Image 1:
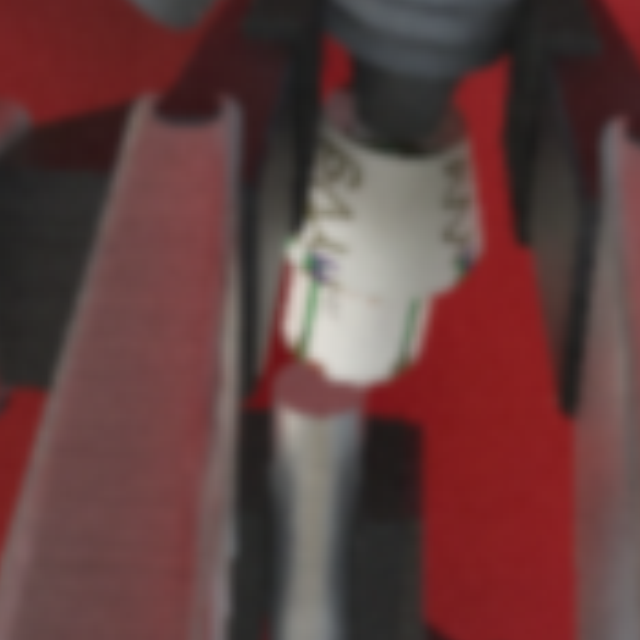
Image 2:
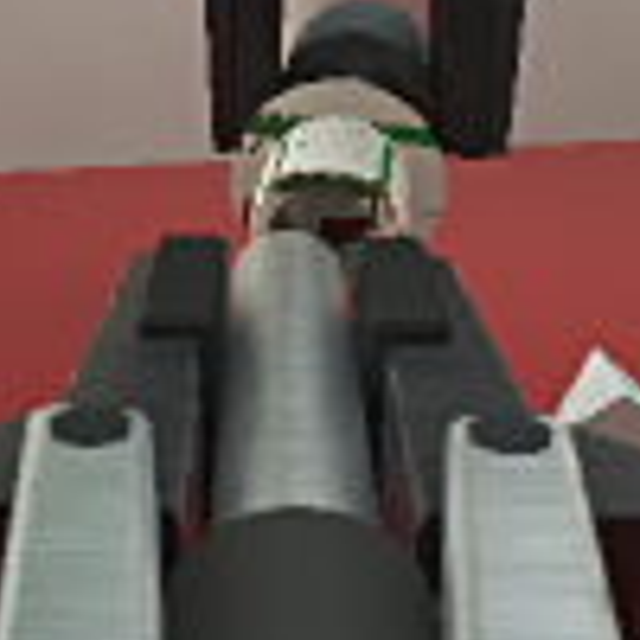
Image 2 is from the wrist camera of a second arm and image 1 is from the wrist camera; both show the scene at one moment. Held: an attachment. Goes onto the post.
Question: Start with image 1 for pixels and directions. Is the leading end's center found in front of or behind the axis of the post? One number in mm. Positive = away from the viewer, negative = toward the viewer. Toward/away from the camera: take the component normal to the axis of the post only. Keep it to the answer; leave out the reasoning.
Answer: -2

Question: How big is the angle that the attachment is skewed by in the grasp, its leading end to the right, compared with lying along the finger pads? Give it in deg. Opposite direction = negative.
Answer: -7

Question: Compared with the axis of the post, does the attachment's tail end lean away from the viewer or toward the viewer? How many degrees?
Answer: Toward, 7 degrees

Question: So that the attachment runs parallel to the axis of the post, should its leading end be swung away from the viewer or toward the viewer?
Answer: Toward

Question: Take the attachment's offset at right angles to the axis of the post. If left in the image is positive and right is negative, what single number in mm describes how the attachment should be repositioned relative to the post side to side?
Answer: +3 mm

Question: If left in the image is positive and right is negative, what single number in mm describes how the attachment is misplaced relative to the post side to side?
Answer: -3 mm

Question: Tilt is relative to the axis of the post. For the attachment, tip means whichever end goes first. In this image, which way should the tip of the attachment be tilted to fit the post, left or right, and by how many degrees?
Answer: Right, 6 degrees

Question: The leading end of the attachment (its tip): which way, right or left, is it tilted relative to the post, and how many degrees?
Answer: Left, 6°
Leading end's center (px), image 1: [352, 333]
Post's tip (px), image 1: [319, 387]
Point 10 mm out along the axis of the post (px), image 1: [322, 314]
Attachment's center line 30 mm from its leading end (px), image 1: [398, 107]
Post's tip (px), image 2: [288, 286]
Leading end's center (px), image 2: [324, 243]
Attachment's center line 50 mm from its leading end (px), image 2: [358, 83]
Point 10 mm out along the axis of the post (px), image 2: [287, 254]
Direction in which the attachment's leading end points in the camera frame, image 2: [-0.12, 0.44, -0.89]
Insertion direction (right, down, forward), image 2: [-0.01, 0.33, -0.94]
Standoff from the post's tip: 9 mm
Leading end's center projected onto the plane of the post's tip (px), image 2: [326, 271]
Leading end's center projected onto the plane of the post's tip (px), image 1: [349, 398]
